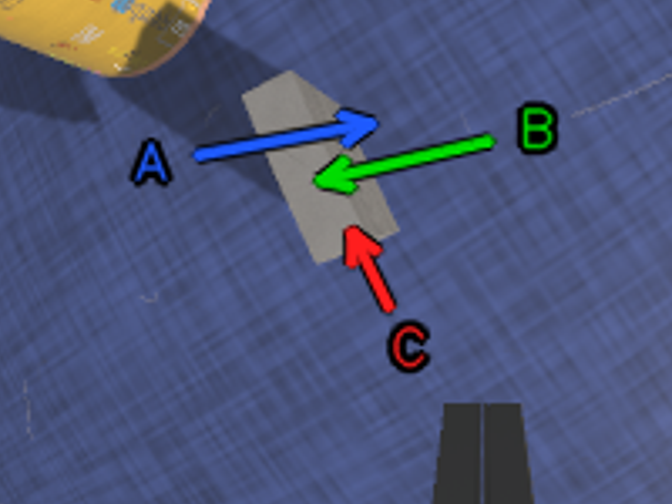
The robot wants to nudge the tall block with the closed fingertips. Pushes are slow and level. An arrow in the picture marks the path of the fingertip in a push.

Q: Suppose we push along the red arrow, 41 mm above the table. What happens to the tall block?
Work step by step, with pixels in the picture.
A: The push goes from [389, 307] to [352, 232].
In the picture, it goes mostly up.
The center of mass is at [330, 172]. Projected to the push's height, it's at [320, 170].
The push's line passes through the center of mass.
Pushing up, through the center of mass, slides it with almost no turn.
Answer: It slides along with almost no turn.
